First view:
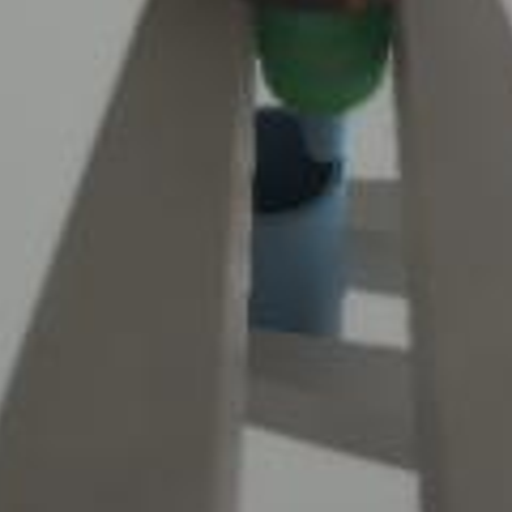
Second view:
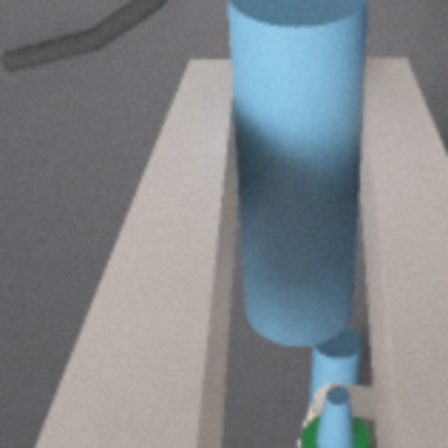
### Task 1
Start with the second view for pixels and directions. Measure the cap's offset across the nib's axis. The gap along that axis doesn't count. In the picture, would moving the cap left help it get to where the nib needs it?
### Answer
No
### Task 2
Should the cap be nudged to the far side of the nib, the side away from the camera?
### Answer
No
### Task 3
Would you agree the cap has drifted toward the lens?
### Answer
No
